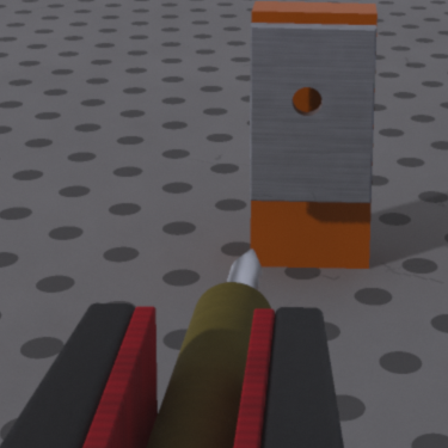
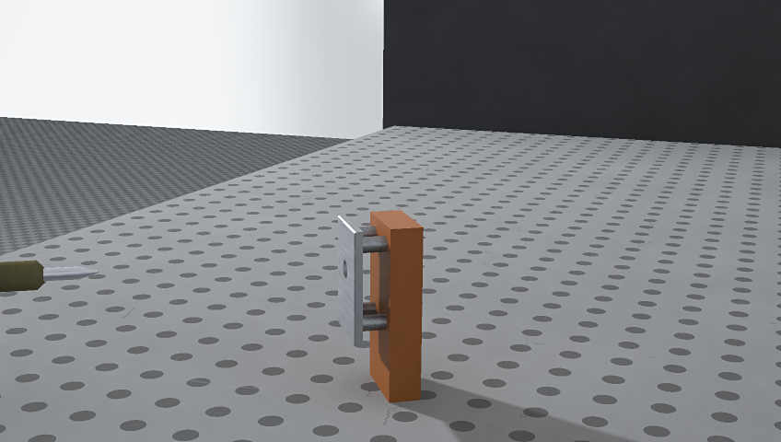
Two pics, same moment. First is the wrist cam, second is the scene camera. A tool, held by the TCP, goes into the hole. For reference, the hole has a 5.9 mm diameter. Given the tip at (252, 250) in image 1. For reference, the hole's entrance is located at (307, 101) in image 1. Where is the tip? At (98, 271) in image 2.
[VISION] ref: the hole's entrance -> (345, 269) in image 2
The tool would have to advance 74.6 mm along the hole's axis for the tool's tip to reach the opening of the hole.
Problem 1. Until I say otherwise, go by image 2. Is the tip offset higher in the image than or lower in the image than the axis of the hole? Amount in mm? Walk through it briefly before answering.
Tip at (98, 271), hole at (345, 269)
Gap along the axis ≈ 74.6 mm
Pushed straight in, it lands at (341, 257)
Its miss has a component of 12.2 px up in the image
Scale that way ≈ 3.15 px/mm
Offset = 12.2 / 3.15 = 3.9 mm
So: Higher, 3.9 mm

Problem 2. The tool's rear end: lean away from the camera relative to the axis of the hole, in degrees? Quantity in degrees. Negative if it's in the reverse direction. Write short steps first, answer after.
If it were straight, the tool would be seen about 92° from end-on
It's seen about 94° from end-on
Its rear end leans 94 - 92 = 2° away from the camera, so its tip points toward the camera
So: 2

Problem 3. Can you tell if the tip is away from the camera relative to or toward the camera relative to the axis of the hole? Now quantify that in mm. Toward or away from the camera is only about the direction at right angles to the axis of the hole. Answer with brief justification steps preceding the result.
Image 2: tip at (98, 271), hole at (345, 269)
Image 1: tip at (252, 250), hole at (307, 101)
Let g be the gap along the axis, d the offset away from image 2's camera, and s the offset downward in image 2
s ≈ -3.9 mm
In image 2 it looks 73.9 mm out along the axis: 0.98 g + 0.21 d = 73.9
In image 1 it looks -5.5 mm across the axis (right is positive): -0.94 d + 0.33 s = -5.5
Solving: g = 74.4 mm, d = 4.5 mm
So: Away, 4.5 mm
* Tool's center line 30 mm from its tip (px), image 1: (217, 378)
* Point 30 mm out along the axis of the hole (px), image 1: (302, 153)
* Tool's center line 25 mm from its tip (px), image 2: (10, 276)
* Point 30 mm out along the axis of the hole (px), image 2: (249, 275)
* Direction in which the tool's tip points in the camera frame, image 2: [0.98, -0.04, 0.21]
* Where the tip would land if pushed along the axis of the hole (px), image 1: (280, 88)
